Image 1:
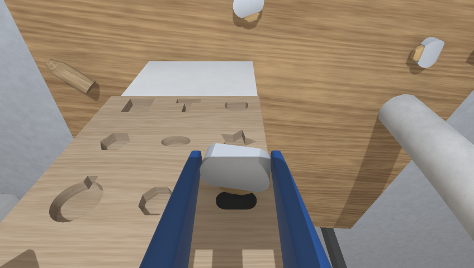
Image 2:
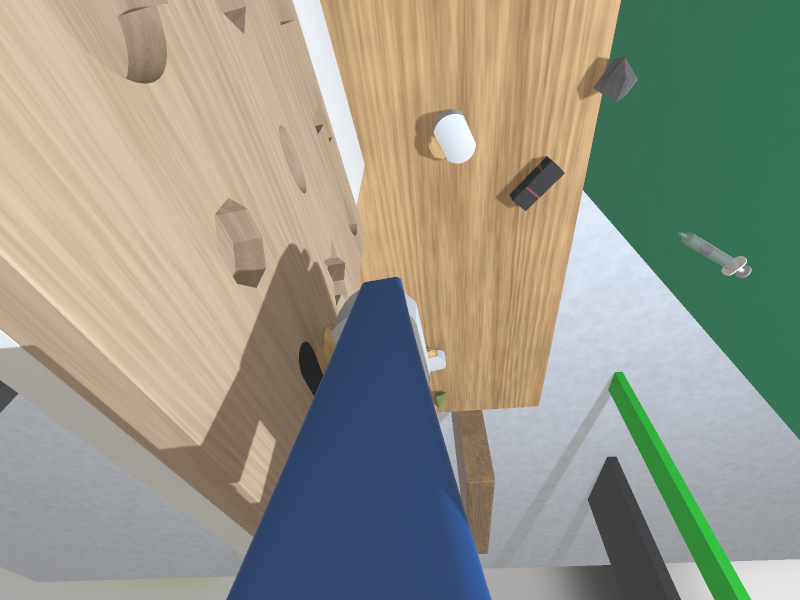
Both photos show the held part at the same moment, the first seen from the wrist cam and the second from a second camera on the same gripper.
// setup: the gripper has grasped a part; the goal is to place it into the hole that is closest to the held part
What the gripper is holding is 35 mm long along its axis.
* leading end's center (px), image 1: (236, 190)
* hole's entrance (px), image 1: (236, 200)
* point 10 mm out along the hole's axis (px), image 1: (236, 190)
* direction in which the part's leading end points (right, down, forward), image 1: [0.00, 0.76, 0.65]
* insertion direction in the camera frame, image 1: [0.00, 0.77, 0.64]
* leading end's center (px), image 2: (321, 358)
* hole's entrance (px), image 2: (315, 375)
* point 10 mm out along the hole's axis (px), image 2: (344, 371)
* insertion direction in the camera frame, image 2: [-0.98, 0.16, 0.14]
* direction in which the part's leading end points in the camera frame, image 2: [-0.98, 0.15, 0.14]
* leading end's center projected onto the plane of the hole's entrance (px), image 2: (318, 358)
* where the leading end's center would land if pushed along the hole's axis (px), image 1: (236, 190)
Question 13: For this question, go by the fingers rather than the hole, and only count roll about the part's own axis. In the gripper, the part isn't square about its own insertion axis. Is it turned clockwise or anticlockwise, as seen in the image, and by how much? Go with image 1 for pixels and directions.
clockwise, 10°
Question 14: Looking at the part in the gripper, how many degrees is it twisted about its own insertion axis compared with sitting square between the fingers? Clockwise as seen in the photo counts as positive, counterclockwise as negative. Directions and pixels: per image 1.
10°
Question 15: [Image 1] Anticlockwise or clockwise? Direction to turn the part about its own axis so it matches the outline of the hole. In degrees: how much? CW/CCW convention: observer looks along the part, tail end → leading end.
anticlockwise, 10°
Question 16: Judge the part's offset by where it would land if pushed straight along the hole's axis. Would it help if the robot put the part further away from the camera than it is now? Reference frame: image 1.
No
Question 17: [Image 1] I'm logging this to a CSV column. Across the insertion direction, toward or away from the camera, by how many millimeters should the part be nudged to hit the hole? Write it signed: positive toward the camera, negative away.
7.0
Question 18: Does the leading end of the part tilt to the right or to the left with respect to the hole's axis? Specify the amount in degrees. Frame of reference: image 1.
0°
